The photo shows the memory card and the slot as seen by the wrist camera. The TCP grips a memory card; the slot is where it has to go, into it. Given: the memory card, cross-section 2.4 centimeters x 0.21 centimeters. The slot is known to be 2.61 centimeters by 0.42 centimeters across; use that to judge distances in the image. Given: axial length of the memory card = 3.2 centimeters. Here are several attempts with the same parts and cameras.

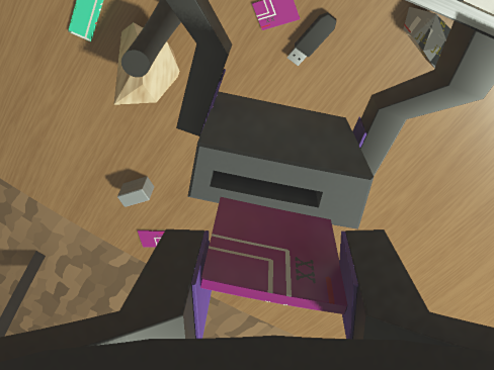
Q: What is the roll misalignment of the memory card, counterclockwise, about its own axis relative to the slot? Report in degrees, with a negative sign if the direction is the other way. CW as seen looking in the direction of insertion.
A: -0.8
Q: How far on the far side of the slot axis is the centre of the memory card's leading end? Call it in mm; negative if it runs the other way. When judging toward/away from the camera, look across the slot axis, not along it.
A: +0.1
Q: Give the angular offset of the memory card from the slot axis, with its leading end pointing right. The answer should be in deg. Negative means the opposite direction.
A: +0.4
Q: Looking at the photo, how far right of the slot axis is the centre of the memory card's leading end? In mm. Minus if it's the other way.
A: +1.9

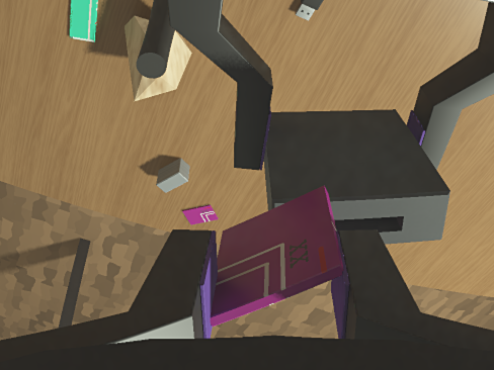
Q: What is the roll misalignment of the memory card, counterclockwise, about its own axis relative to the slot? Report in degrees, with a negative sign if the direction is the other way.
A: +26.8
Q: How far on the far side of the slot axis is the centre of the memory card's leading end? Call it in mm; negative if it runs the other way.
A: -11.8
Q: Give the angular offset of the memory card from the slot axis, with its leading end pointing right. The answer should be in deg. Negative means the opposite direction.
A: +1.8
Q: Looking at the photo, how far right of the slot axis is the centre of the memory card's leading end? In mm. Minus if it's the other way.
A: -15.3

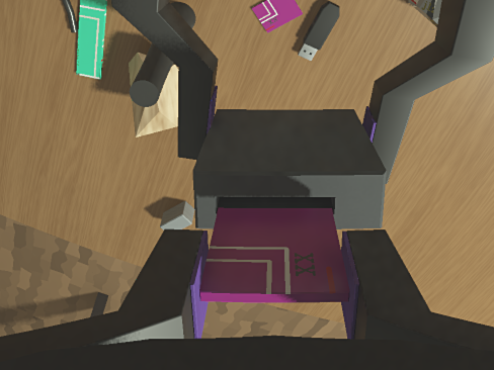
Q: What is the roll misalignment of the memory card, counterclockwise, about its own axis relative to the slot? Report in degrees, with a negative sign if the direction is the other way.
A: 0.0
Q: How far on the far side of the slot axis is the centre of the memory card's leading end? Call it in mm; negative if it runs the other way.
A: 0.0
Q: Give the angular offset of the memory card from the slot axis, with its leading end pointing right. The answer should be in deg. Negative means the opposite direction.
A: 0.0
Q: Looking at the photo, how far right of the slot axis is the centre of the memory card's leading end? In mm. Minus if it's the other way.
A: 0.0

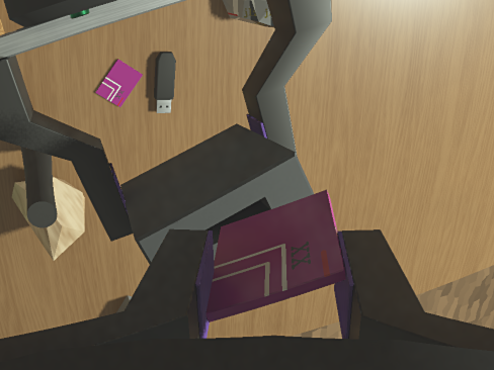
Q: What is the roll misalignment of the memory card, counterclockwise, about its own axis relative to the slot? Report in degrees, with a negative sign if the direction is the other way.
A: -2.3
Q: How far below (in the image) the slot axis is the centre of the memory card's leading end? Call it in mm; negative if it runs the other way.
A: -6.8
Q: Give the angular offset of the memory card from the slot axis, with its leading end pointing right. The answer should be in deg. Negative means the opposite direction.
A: +19.0
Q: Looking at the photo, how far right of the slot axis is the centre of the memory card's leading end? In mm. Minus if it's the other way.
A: +9.6

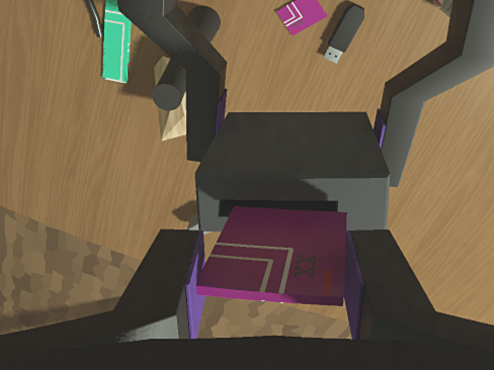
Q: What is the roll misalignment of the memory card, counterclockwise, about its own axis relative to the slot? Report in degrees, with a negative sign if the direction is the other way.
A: -1.2
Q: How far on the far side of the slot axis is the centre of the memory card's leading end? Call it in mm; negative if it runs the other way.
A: -0.3
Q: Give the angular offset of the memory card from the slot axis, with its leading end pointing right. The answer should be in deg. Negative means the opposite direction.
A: +4.2
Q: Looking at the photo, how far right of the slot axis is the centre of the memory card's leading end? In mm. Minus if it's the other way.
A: +2.8
